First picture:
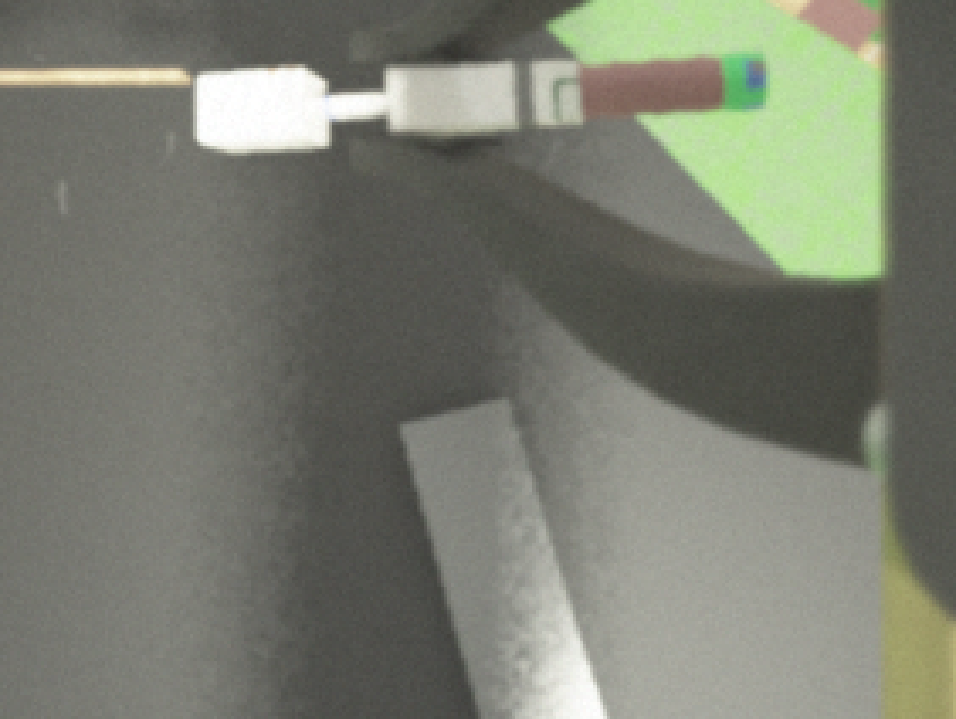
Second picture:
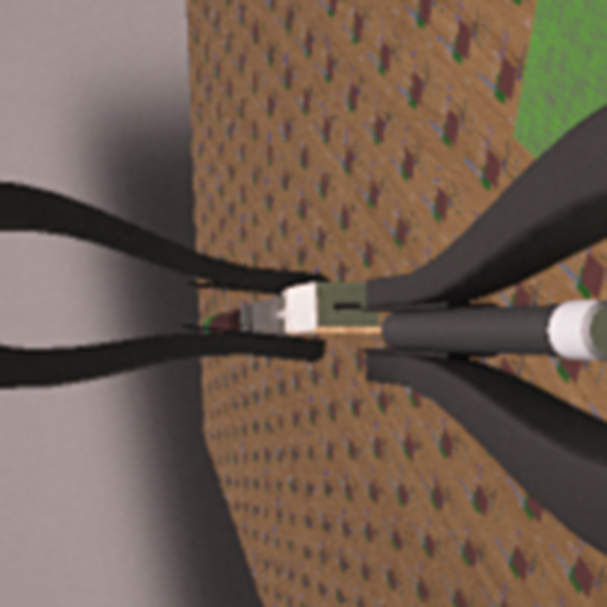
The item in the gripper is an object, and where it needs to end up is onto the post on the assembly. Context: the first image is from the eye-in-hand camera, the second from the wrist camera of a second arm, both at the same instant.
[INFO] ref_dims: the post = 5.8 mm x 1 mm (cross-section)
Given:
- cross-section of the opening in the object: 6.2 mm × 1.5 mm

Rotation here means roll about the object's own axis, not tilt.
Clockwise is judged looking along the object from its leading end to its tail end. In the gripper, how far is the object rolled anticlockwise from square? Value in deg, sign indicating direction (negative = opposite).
7.7

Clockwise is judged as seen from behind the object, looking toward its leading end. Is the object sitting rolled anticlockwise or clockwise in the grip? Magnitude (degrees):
7.7 deg clockwise

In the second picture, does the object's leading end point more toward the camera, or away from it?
Toward

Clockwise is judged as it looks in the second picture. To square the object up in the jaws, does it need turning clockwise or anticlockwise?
Clockwise
